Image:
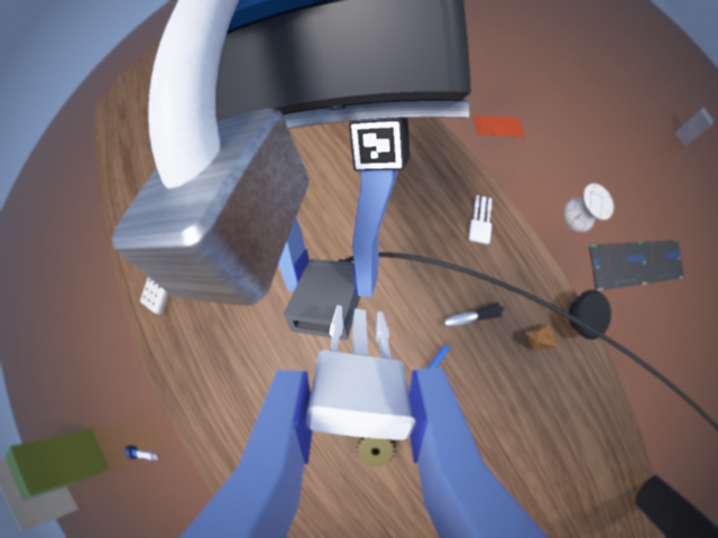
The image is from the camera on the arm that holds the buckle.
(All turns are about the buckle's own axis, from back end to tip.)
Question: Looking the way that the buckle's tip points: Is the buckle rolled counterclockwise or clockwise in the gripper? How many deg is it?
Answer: Clockwise, 10 deg
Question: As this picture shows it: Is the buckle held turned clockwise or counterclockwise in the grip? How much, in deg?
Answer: Clockwise, 10 deg
